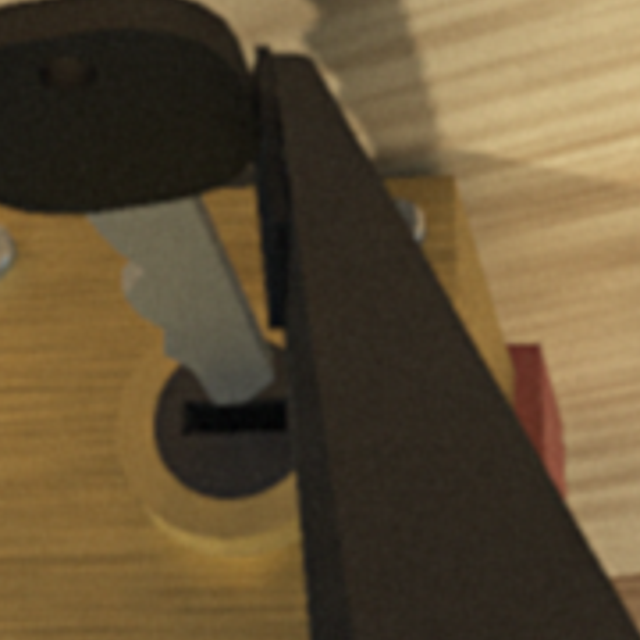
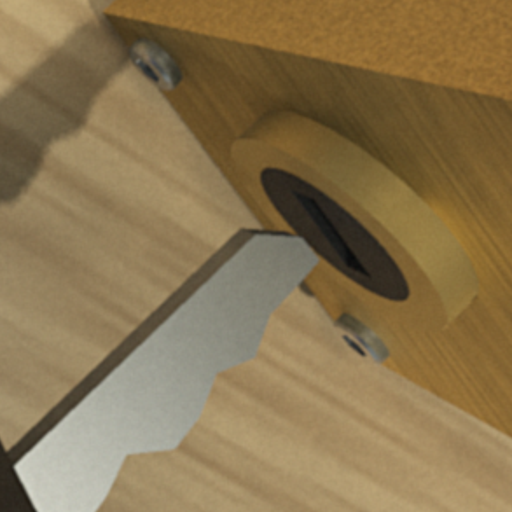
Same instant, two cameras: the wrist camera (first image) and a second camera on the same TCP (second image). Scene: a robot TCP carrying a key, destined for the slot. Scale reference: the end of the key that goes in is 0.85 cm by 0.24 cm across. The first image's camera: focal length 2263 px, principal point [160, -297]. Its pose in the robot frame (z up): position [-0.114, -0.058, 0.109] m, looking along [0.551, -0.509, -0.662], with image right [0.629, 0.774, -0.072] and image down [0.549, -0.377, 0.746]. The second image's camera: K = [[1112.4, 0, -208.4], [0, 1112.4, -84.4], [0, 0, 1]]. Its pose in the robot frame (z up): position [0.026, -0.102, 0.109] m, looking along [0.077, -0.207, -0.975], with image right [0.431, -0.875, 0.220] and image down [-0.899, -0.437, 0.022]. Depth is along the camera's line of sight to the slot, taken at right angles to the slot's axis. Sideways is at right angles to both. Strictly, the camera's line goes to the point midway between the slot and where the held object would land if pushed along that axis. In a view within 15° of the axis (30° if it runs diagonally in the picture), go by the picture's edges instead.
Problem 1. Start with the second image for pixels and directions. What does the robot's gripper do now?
Roll the key 6 deg clockwise, as seen from its rear end. Shift the key 1 mm down in the image and 1 mm towards the camera. Then guide it straight in.
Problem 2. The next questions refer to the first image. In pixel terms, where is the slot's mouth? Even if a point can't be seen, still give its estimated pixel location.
[235, 416]
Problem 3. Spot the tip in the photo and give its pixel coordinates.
[231, 389]
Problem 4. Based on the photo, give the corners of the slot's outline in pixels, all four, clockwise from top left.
[184, 401], [289, 397], [287, 431], [181, 435]
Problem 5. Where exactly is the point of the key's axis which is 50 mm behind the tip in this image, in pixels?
[71, 61]
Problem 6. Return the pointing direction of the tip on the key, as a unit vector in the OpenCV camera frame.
[0.24, 0.66, 0.71]
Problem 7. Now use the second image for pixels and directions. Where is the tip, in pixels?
[302, 245]
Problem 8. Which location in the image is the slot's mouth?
[331, 233]
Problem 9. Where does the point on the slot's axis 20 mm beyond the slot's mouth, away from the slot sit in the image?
[166, 397]
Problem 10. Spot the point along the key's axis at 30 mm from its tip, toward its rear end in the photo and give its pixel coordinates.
[49, 490]
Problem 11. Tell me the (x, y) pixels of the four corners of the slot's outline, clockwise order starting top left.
[290, 189], [314, 198], [372, 278], [347, 266]
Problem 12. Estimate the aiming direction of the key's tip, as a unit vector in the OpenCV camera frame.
[0.76, -0.63, 0.15]
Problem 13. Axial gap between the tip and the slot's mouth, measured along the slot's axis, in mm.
2 mm
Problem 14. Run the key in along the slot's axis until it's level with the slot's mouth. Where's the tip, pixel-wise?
[319, 227]
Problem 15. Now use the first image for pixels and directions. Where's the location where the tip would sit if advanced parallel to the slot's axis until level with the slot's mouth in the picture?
[236, 401]
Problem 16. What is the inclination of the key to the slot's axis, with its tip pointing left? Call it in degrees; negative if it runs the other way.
0
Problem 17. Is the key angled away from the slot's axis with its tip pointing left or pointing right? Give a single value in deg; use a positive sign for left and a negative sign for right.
0
